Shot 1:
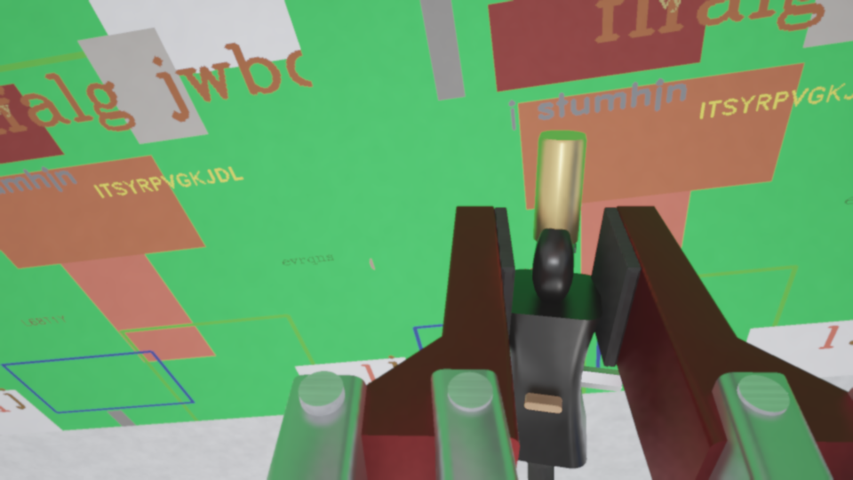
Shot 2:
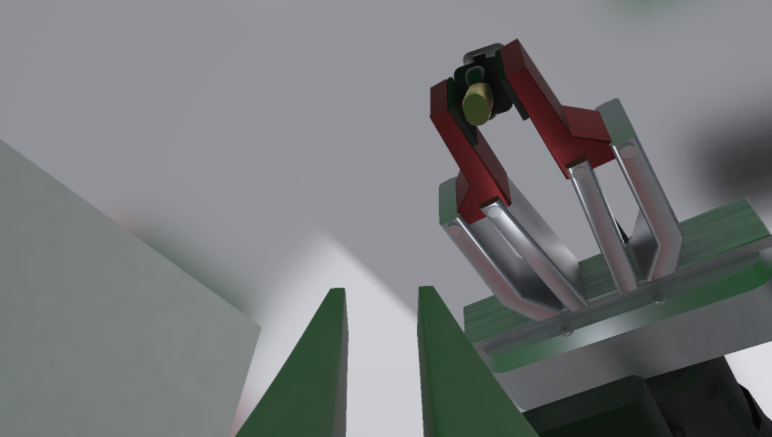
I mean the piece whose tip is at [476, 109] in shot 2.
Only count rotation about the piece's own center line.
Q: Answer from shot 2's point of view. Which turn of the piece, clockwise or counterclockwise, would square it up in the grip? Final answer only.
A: Counterclockwise
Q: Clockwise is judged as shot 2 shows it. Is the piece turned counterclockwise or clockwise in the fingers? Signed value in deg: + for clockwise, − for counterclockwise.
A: +11.7
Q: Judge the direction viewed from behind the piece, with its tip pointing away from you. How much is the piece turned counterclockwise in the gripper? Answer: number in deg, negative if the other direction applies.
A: +11.7
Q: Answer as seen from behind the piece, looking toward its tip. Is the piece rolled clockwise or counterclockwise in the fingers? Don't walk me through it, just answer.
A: Counterclockwise
